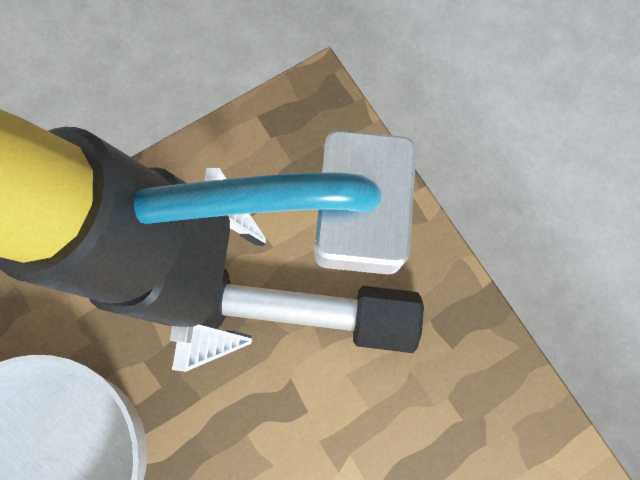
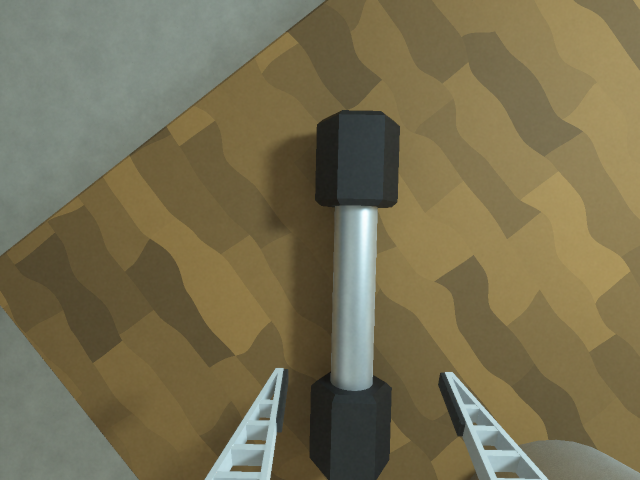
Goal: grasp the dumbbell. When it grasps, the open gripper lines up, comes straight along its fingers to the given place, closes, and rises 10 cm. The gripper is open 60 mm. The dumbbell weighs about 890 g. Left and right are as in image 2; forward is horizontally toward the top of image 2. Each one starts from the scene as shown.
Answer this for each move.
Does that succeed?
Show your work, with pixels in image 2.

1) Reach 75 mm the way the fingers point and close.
Open fingertips: [300, 283] and [402, 285]
Their height above the table: 13 mm
Way in: clear.
The fingers overlap it by 21 mm from their tips.
Width at the pads: 23 mm
Once gripped, the pads press on it head-on.
Weight: about 890 g
Center of mass: [353, 294]
The pads can hold that.
Answer: Yes.

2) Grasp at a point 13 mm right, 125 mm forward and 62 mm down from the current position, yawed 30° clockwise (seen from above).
Open fingertips: [328, 81] and [420, 138]
Their height above the table: 21 mm
Way in: clear.
The fingers overlap it by 22 mm from their tips.
They only catch its edge, so the first finger pushes it aside.
Answer: No.
